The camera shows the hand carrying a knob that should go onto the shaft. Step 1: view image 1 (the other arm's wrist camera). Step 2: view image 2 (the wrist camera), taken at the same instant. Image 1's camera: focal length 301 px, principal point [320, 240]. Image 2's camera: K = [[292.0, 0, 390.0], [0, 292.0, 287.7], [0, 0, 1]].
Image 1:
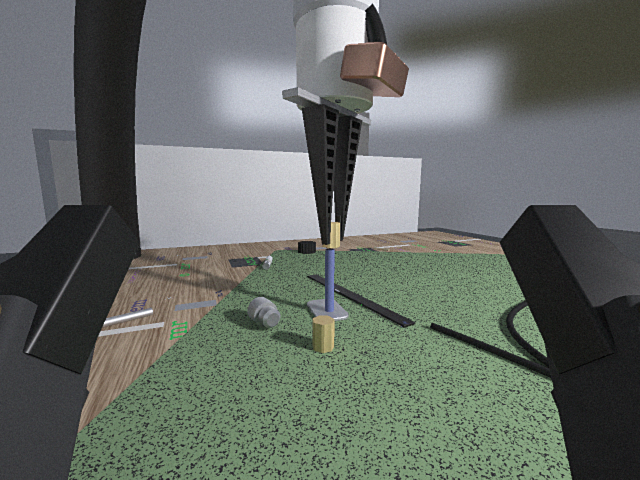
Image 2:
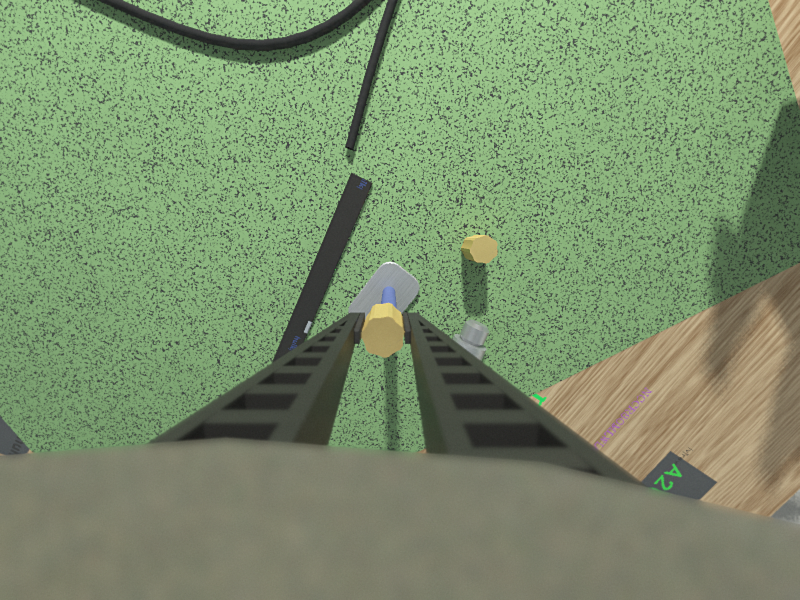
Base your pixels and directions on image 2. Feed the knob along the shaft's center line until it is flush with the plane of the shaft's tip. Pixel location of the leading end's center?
[384, 318]
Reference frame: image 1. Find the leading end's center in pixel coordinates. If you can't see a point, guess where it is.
[330, 246]
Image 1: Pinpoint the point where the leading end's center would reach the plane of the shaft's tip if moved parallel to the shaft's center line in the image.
[330, 249]
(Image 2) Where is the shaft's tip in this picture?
[388, 318]
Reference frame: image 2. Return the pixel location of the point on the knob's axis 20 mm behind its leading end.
[383, 334]
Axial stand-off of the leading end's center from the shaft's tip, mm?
2 mm
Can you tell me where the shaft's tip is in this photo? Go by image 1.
[329, 249]
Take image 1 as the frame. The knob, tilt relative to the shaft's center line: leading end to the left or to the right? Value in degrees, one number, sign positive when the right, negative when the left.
0
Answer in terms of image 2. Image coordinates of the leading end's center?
[384, 319]
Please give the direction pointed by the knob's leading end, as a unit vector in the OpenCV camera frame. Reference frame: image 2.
[0.00, -0.18, 0.98]
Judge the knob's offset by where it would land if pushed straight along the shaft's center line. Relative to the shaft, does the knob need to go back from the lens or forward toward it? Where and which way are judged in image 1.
Forward toward the lens, 2 mm.
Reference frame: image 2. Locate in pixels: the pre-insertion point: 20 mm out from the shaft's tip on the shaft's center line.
[387, 332]
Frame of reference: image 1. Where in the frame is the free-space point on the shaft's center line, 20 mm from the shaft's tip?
[330, 228]
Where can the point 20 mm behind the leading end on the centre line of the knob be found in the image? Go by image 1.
[331, 225]
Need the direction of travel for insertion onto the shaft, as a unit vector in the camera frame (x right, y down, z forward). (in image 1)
[0.00, 0.98, 0.17]
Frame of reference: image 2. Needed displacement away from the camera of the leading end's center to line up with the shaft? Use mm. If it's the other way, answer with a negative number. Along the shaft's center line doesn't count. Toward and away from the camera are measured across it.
0
